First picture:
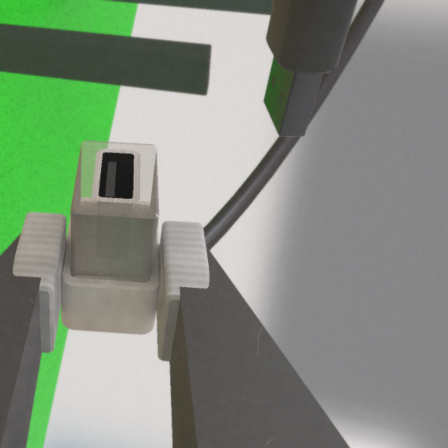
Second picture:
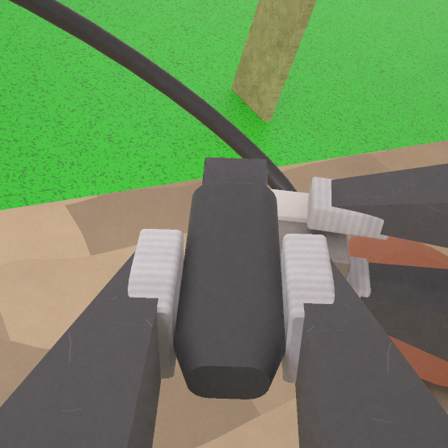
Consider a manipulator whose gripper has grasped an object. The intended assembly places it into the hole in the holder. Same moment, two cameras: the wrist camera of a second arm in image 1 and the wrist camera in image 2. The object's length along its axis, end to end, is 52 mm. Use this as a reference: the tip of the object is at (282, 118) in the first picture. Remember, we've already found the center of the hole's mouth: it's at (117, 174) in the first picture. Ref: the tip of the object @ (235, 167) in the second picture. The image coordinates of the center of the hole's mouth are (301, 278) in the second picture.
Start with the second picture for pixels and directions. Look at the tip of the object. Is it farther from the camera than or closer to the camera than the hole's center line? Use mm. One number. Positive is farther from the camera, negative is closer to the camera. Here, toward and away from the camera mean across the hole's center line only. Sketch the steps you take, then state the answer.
The second picture: tip at (235, 167), hole at (301, 278)
The first picture: tip at (282, 118), hole at (117, 174)
Let g be the gap along the axis, d the offset away from the second picture's camera, and s the offset to the right in the second picture
s ≈ -14.4 mm
In the second picture it looks -22.3 mm out along the axis: 0.66 g + 0.75 d + 0.06 s = -22.3
In the first picture it looks 11.6 mm out along the axis: 0.83 g - 0.07 d - 0.55 s = 11.6
Solving: g = 1.9 mm, d = -30.2 mm
=> -30.2
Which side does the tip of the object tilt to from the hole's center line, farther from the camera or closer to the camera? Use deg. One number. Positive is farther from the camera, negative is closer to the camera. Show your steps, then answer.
Tip at (235, 167)
50 mm back along its center line: (228, 369)
If it were straight, that would be at (214, 364)
The difference has a component of 5.0 px farther from the camera
At about 4.98 px/mm, that's 5.0 / 4.98 = 1.0 mm
Its rear end leans asin(1.0 / 50) = 1° that way, so its tip points closer to the camera
=> -1
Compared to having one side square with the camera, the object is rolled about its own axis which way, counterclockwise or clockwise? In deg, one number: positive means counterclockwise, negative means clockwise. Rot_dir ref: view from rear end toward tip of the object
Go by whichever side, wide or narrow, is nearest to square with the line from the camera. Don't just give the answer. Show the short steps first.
Across its tip, its midline runs from (204, 166) to (266, 168)
Square to the camera, that would run from (204, 166) to (266, 168)
So it's rolled about 0°
=> 0
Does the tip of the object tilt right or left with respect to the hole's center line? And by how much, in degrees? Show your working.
Tip at (235, 167)
50 mm back along its center line: (228, 369)
If it were straight, that would be at (214, 364)
The difference has a component of 14.2 px right
At about 7.51 px/mm, that's 14.2 / 7.51 = 1.9 mm
Its rear end leans asin(1.9 / 50) = 2° that way, so its tip points left
=> 2° left
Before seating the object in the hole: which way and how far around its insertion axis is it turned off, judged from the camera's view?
counterclockwise 4°
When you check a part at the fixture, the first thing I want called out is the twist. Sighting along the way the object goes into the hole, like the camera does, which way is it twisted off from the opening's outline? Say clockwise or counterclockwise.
counterclockwise
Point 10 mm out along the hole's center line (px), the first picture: (120, 116)
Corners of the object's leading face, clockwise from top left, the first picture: (262, 101), (286, 101), (304, 137), (278, 137)
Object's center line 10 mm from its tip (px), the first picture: (296, 65)
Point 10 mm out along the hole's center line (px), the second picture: (303, 309)
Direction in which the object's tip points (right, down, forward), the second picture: [0.02, -0.63, 0.77]
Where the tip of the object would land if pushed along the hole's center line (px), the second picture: (236, 162)
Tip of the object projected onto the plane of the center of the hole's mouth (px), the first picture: (280, 128)
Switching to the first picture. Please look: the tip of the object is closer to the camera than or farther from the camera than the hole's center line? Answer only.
Farther
